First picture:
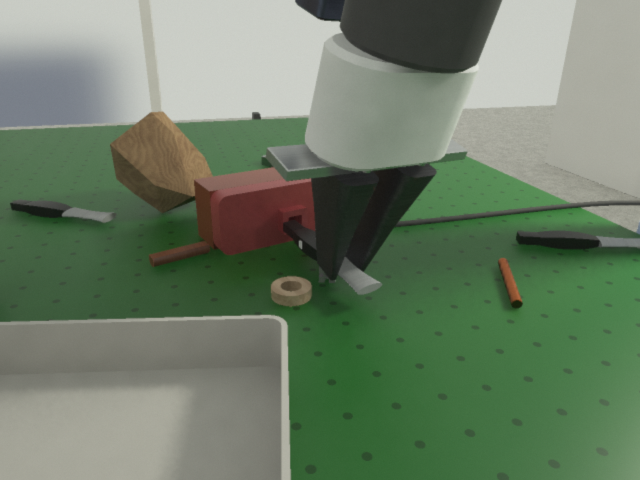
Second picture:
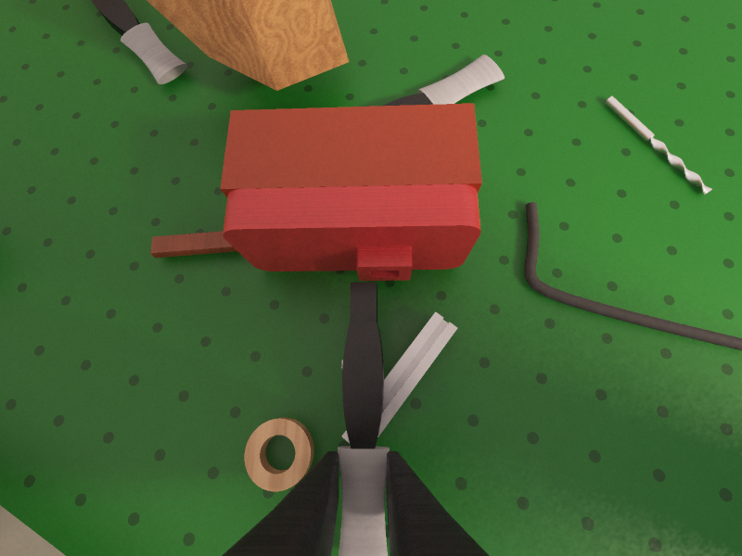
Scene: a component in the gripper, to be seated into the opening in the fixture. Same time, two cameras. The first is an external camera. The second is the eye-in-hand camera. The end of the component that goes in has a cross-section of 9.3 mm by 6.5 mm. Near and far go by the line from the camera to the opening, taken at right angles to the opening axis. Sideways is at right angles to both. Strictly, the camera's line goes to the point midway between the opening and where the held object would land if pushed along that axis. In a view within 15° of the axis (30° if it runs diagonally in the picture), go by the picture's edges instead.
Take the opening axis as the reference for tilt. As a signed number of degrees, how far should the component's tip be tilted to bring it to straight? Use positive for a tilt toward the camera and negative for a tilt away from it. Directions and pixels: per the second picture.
-3°
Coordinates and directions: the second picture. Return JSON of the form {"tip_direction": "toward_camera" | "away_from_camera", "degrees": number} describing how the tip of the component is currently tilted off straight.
{"tip_direction": "toward_camera", "degrees": 3}
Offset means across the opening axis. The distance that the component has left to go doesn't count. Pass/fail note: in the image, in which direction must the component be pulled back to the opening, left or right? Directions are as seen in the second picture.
Right
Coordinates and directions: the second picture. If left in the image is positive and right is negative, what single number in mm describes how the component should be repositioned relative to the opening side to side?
-7.4 mm
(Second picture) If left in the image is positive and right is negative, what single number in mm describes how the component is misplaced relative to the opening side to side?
+7.4 mm
